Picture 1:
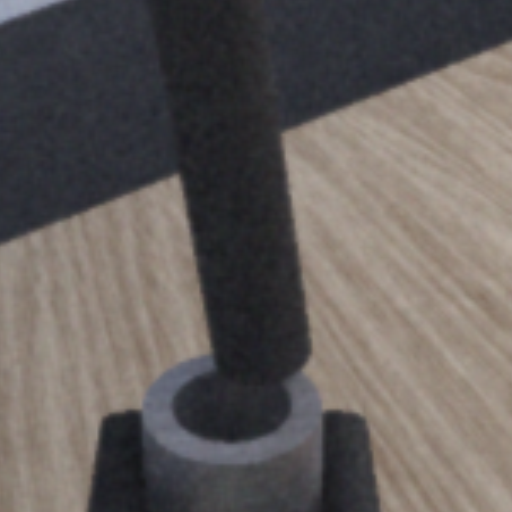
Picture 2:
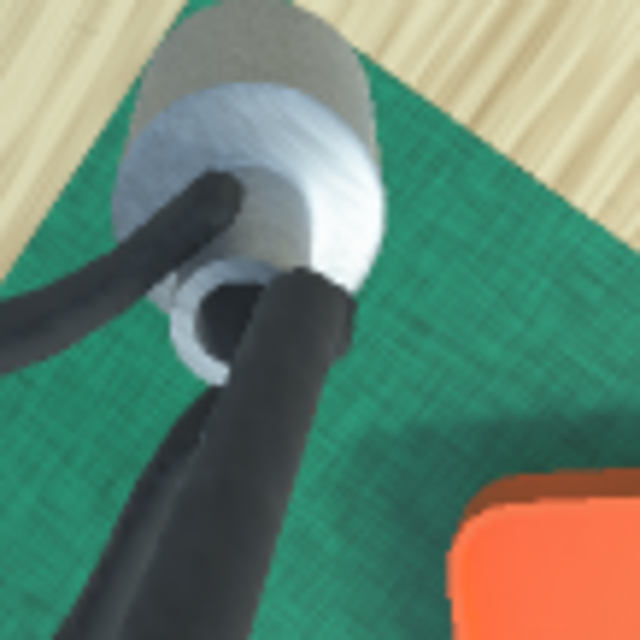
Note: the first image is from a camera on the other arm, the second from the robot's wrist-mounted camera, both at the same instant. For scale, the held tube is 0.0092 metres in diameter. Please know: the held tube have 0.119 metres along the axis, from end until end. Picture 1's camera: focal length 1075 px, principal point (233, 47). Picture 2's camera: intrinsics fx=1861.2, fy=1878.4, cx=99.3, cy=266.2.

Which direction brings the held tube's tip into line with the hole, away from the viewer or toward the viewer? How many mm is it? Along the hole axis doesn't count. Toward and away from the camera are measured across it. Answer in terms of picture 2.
2.5 mm away

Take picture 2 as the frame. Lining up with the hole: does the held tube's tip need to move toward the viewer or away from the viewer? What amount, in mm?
2.5 mm away

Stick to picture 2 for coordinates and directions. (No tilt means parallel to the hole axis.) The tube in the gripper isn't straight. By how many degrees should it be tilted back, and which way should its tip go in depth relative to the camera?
3.1°, tip toward the camera

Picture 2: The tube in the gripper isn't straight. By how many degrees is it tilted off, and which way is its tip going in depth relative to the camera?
3.1°, tip away from the camera
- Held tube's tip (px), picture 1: (262, 352)
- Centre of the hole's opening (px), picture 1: (231, 403)
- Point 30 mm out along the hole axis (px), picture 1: (224, 74)
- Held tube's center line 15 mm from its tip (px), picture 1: (239, 209)
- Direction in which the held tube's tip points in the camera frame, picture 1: [0.14, 0.92, 0.35]
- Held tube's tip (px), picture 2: (302, 308)
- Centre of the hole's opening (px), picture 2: (240, 324)
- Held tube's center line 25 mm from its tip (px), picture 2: (270, 396)
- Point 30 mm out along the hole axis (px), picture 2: (233, 452)
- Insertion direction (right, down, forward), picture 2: [0.09, -0.37, 0.92]
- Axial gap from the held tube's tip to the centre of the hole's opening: 0.8 mm
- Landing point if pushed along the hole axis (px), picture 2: (302, 305)
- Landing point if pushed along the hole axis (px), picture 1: (262, 359)
